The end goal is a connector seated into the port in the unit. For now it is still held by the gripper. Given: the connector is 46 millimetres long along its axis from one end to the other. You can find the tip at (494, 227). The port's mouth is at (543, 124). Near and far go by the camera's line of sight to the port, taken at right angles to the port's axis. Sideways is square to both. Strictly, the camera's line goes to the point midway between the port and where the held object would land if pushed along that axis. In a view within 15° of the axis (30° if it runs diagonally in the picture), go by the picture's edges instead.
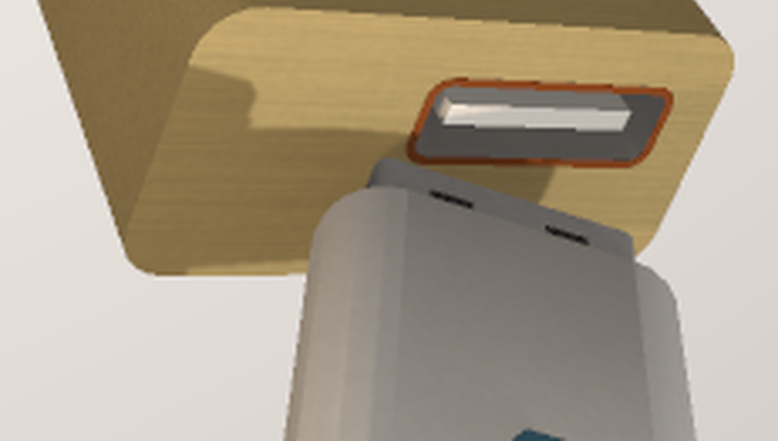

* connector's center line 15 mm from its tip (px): (495, 357)
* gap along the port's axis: 4.4 mm
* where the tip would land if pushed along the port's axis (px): (472, 186)
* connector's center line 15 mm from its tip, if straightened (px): (580, 380)
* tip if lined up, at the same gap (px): (568, 164)

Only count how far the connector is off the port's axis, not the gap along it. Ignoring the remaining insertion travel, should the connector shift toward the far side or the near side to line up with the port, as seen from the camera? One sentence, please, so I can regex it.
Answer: It should shift toward the near side.

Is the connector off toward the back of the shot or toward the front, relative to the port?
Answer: Toward the back

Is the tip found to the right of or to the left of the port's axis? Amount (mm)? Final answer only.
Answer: 6.9 mm left

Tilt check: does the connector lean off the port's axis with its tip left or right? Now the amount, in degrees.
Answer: 16 degrees right

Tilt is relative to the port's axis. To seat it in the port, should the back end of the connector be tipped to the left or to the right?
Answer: right

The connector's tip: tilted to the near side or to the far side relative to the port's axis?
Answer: far side
